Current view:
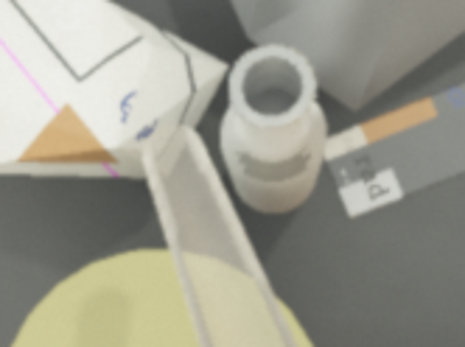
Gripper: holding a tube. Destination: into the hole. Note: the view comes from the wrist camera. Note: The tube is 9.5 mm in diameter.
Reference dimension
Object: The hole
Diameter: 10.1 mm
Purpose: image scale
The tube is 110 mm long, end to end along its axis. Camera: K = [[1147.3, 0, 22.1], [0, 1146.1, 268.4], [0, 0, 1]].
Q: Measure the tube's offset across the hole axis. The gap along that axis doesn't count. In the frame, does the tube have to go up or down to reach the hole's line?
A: It has to go up in the frame.
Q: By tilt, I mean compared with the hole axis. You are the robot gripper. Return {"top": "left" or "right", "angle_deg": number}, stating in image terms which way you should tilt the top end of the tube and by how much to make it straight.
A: {"top": "left", "angle_deg": 11}
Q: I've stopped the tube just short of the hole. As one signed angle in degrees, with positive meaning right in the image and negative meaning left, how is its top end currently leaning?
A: 11°
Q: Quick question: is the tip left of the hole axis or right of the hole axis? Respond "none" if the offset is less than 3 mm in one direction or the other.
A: Left
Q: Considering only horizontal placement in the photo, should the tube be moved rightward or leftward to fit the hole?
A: It should be moved rightward.
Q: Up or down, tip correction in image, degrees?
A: Down 25°
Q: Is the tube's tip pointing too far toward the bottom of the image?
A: No
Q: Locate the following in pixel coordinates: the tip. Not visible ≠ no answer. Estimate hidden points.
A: (172, 153)
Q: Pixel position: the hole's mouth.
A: (272, 86)
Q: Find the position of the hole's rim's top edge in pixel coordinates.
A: (272, 56)
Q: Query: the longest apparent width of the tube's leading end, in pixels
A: 61
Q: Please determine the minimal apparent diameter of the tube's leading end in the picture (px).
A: 57
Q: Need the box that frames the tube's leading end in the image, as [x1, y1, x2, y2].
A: [142, 124, 202, 181]
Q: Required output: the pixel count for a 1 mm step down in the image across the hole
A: 6.0
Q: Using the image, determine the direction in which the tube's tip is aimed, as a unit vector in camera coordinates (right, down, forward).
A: [0.00, -0.40, 0.92]
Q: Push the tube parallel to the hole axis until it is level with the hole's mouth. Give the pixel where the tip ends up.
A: (179, 163)
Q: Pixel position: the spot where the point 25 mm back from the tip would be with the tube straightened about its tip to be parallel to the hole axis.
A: (156, 130)
